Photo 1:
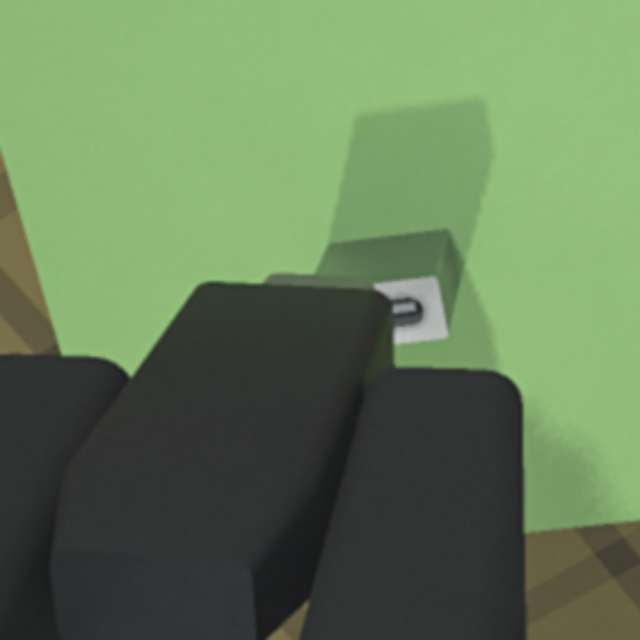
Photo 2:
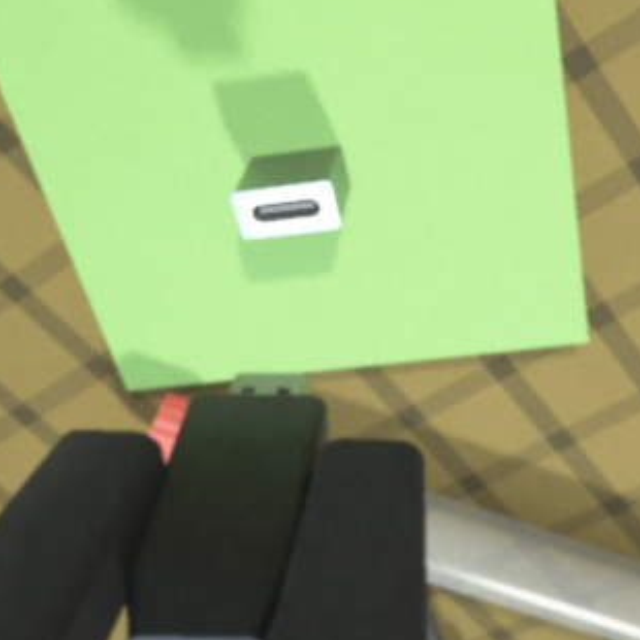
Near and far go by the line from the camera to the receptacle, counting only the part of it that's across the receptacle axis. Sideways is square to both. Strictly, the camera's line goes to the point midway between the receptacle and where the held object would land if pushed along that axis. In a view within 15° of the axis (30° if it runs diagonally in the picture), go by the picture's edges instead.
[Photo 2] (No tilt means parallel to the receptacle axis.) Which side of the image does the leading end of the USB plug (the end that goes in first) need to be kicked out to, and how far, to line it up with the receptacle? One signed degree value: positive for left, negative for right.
-2°
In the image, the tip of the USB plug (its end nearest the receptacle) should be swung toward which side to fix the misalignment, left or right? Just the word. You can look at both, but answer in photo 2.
right
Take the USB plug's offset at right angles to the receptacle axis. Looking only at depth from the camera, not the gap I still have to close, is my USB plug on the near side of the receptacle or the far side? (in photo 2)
It's on the far side.
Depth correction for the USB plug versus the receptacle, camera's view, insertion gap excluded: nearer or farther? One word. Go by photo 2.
nearer
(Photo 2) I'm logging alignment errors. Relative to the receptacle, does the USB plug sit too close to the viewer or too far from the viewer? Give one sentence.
It sits too far from the viewer.
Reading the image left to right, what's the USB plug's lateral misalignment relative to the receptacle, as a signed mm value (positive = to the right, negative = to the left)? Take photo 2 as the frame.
+5 mm
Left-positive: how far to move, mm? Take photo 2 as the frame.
5 mm
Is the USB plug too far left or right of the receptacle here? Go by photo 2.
right
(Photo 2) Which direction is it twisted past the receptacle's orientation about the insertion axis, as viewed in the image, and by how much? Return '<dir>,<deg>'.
clockwise,10
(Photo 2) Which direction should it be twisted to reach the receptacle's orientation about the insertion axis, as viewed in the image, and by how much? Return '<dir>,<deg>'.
counterclockwise,10
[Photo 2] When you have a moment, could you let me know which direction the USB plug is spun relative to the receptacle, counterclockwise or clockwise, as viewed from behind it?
Clockwise
